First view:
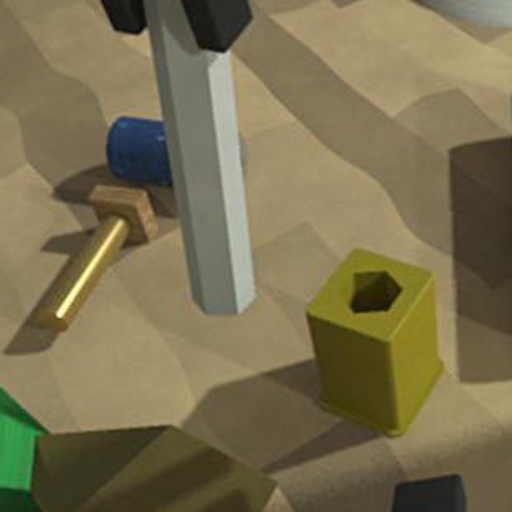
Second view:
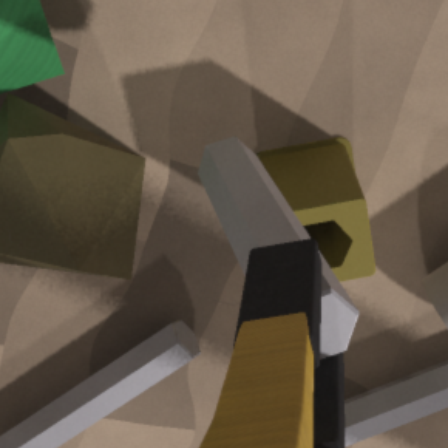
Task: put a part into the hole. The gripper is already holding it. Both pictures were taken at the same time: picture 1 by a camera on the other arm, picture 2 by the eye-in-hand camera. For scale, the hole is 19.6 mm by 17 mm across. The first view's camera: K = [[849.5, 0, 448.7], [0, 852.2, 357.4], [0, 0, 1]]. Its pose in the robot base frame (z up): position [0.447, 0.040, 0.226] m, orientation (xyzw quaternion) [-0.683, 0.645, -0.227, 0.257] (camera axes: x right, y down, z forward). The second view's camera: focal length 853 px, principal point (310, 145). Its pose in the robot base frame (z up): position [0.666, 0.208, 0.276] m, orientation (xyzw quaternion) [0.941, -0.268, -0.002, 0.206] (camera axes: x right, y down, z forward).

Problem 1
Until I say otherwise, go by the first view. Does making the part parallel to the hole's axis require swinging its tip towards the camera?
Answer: No
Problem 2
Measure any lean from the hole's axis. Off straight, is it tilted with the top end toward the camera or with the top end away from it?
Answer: Top away
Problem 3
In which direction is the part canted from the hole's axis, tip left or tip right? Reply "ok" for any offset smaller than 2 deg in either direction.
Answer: Left
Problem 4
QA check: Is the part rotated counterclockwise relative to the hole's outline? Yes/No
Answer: Yes
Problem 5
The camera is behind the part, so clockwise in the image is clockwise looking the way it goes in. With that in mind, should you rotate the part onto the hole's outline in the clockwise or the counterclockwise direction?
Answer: Rotate it in the clockwise direction.
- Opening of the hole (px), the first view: (370, 291)
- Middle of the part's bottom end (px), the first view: (224, 301)
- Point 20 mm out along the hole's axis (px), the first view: (364, 241)
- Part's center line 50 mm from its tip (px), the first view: (202, 141)
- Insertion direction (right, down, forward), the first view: [0.02, 0.64, 0.77]
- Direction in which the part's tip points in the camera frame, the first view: [-0.06, 0.76, 0.64]
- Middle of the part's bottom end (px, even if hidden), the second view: (226, 163)
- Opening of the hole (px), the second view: (322, 246)
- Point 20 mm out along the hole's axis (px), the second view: (330, 280)
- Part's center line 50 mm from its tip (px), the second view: (269, 239)
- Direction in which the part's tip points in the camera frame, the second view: [-0.29, -0.35, 0.89]
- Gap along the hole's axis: 3 mm
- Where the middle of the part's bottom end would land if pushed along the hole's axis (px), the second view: (226, 158)
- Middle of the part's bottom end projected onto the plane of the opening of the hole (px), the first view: (226, 309)
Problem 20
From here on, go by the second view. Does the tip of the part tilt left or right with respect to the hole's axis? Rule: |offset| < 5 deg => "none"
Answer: Left
